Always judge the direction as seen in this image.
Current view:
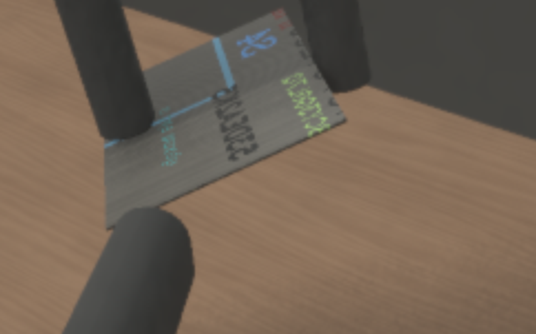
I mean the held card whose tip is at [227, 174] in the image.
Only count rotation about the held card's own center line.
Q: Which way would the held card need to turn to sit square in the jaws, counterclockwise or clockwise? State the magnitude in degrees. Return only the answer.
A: clockwise, 11 deg

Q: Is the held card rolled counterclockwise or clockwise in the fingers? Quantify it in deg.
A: counterclockwise, 11 deg

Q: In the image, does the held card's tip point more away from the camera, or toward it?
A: toward
